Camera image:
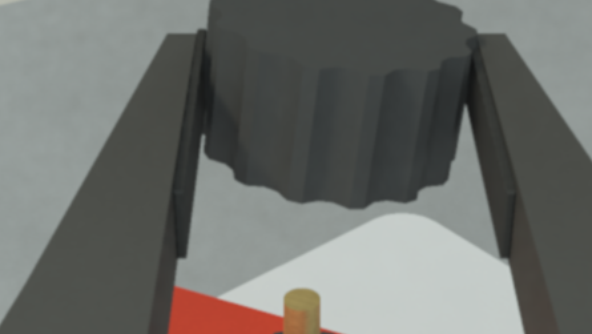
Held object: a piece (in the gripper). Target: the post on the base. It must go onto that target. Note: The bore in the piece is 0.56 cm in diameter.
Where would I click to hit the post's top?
(301, 299)
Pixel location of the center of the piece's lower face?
(326, 142)
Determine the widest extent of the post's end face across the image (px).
38 px
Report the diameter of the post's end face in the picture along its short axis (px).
23 px
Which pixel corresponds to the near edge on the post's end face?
(301, 311)
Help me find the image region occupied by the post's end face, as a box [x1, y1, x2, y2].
[283, 287, 320, 311]
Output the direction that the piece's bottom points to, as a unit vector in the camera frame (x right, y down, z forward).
[-0.11, 0.90, 0.43]
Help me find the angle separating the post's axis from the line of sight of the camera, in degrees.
52°
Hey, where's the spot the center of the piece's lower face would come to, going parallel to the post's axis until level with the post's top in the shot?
(324, 301)
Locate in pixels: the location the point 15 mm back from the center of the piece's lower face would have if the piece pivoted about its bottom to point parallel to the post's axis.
(327, 40)
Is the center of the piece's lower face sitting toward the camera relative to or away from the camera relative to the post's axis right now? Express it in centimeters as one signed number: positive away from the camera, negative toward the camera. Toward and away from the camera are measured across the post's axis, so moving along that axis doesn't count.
0.0
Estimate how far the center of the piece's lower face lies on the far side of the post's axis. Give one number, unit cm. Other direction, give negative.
0.0
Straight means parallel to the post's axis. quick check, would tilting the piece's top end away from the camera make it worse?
yes
